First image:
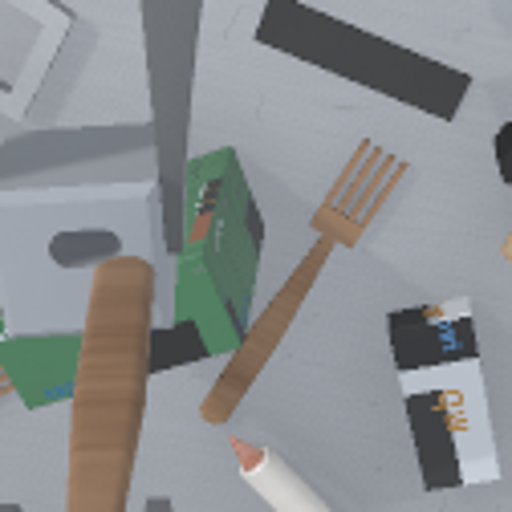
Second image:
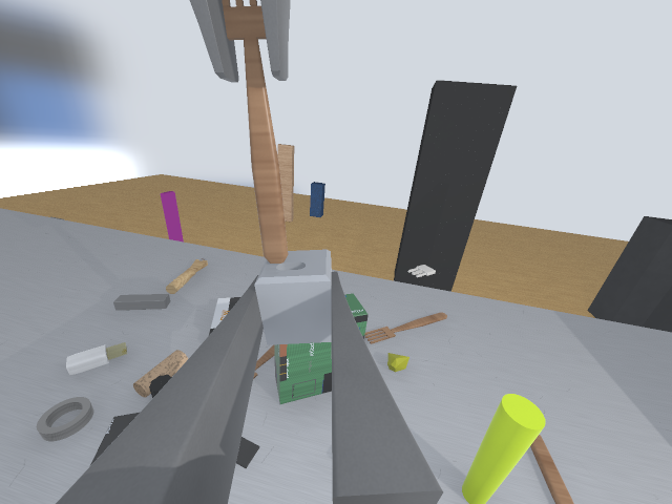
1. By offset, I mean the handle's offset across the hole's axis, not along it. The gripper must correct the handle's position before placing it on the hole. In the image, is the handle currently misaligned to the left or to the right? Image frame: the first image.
To the right

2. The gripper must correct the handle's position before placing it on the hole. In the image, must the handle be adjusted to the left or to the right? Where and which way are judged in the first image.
To the left

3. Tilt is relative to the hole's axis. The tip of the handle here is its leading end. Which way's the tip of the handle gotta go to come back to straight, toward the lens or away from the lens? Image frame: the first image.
Away

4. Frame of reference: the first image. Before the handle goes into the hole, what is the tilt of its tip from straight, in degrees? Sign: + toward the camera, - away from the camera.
+6°
